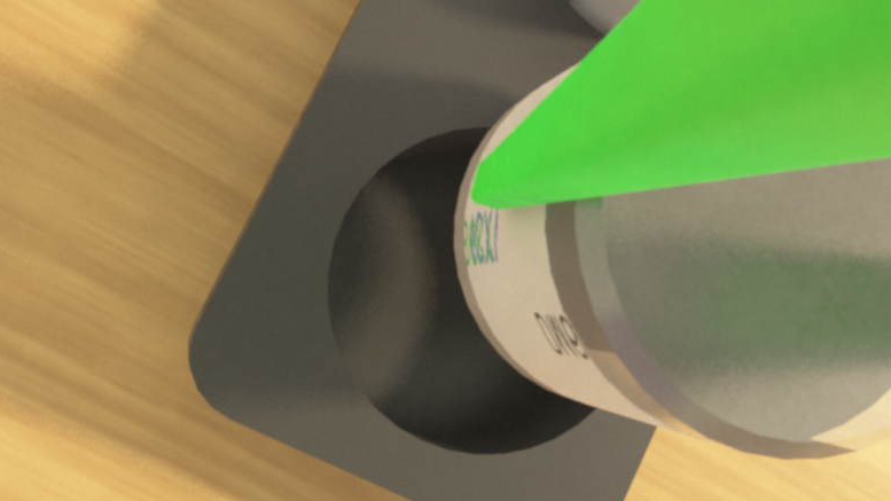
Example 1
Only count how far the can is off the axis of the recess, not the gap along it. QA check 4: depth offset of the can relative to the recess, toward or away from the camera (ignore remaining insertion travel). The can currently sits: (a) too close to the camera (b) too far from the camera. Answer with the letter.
b
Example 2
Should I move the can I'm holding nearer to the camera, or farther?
I should move it nearer.
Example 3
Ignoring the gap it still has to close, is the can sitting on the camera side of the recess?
No
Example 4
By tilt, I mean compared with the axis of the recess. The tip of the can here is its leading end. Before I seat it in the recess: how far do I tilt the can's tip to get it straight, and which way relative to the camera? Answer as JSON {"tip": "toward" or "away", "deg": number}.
{"tip": "toward", "deg": 2}
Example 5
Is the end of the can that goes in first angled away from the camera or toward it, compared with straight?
away
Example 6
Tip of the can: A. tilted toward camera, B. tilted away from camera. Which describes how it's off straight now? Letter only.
B
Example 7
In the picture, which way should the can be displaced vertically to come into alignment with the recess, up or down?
Down
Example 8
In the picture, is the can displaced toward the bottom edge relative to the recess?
No
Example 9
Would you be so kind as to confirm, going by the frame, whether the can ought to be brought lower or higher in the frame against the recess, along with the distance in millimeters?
Lower, 6 mm
